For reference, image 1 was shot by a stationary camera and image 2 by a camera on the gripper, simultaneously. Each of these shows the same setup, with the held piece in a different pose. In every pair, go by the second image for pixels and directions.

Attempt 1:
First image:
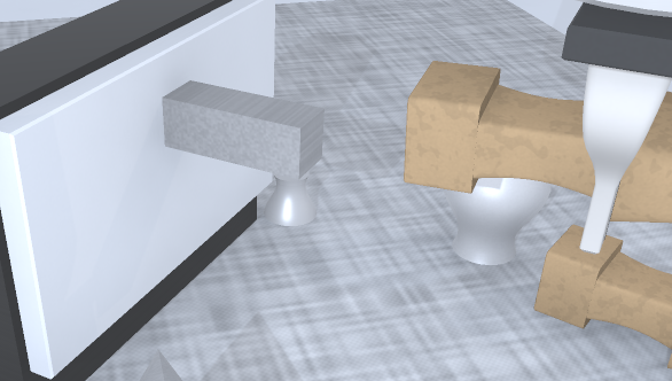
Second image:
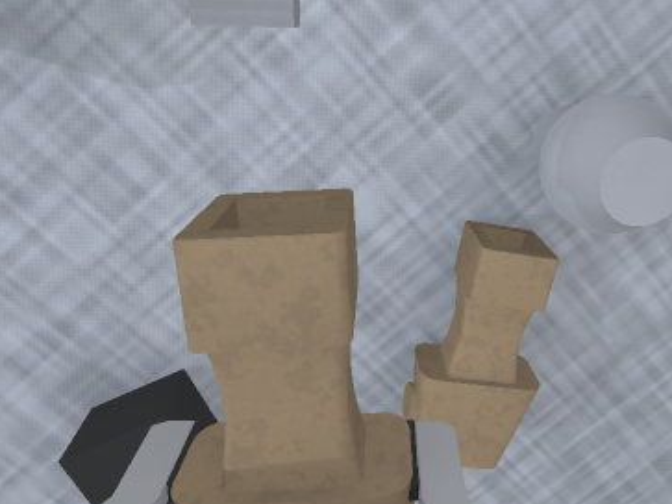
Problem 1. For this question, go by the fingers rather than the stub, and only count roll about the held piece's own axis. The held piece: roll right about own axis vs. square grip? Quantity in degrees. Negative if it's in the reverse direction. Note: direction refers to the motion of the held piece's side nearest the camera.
0
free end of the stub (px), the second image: (250,26)
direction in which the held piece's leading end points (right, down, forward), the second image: [-0.04, -0.97, -0.24]

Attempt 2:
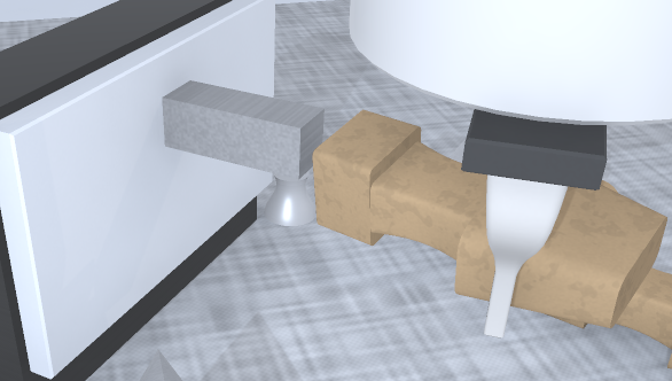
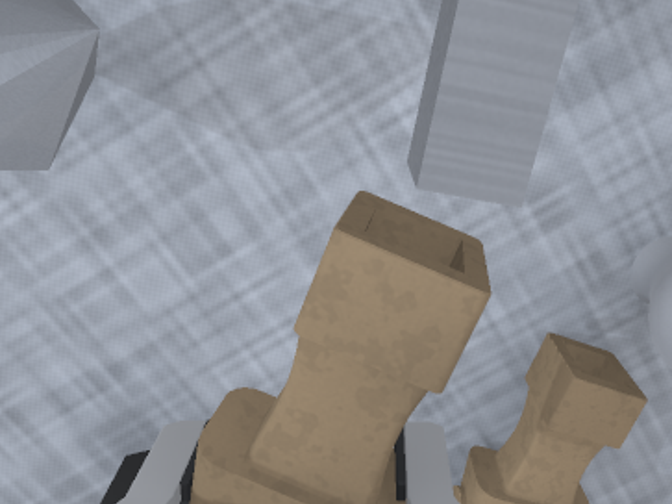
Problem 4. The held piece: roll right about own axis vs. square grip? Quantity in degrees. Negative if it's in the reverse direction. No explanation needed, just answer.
-7
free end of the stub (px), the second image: (460,183)
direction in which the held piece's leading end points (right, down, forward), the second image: [0.38, -0.90, -0.23]

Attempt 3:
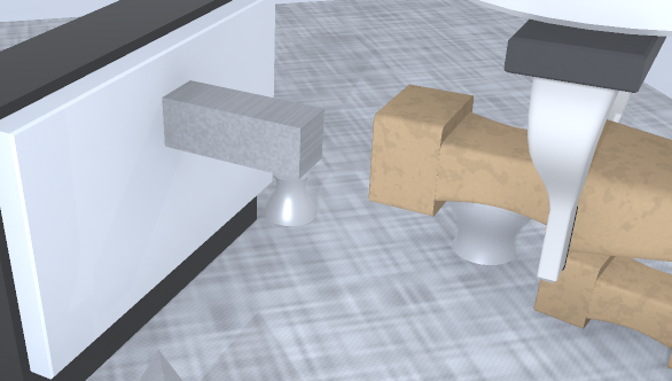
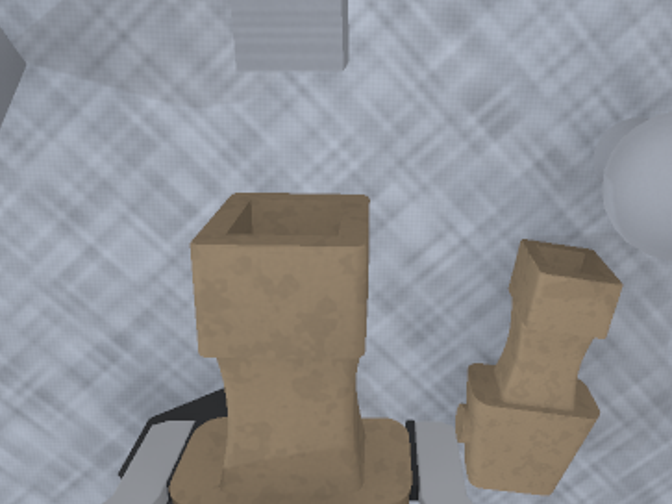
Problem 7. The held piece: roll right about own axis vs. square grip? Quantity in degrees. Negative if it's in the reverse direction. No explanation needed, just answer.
0
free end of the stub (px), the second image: (297,65)
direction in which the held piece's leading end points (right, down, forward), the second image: [0.03, -0.96, -0.27]

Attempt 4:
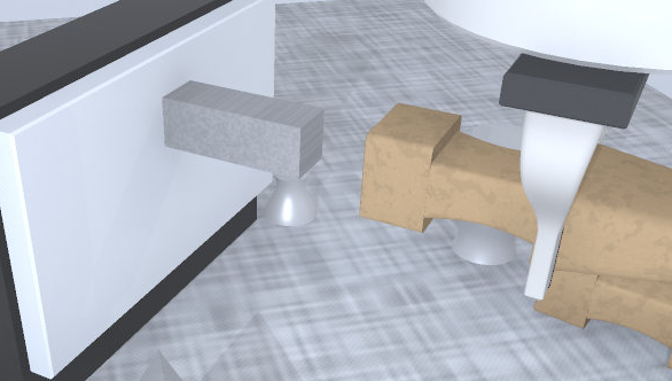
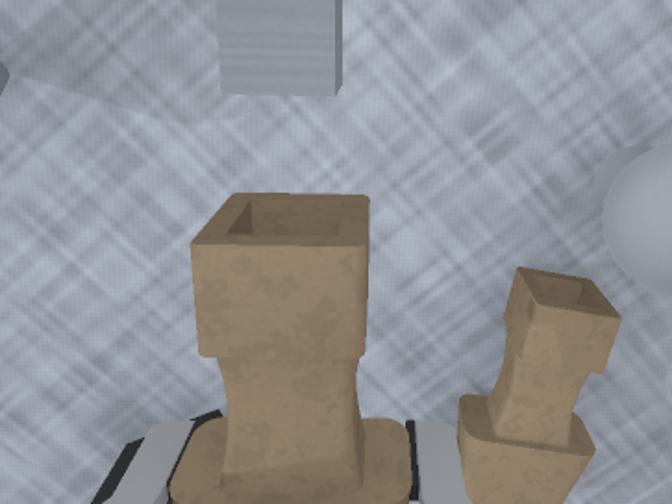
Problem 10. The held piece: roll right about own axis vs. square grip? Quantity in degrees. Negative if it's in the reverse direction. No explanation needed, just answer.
0
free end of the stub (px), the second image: (287,88)
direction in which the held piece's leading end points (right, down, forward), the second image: [0.03, -0.96, -0.27]

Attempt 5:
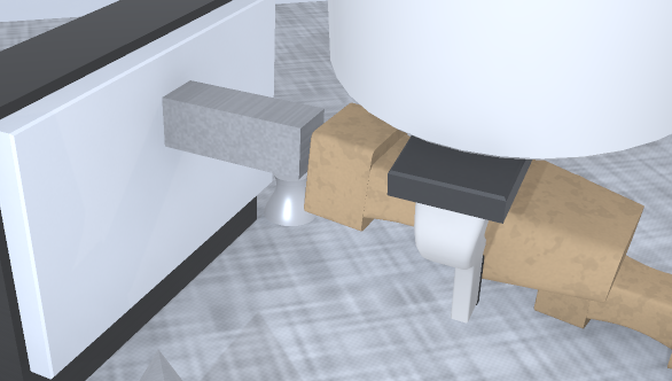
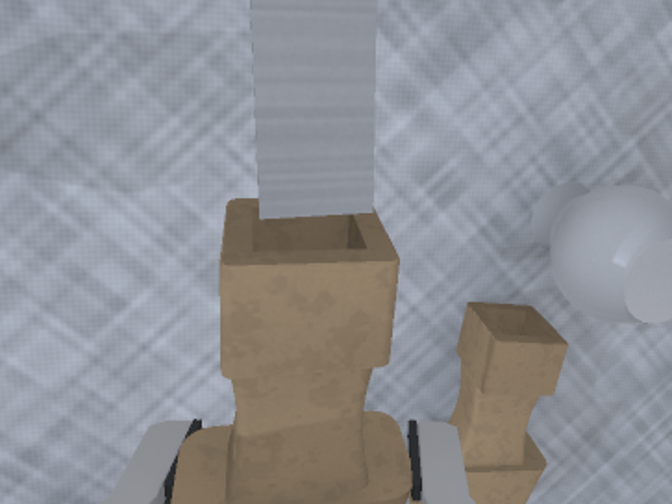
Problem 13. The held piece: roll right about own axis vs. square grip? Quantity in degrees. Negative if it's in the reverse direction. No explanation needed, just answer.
12
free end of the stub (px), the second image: (311,198)
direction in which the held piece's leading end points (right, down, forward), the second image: [0.09, -0.94, -0.32]
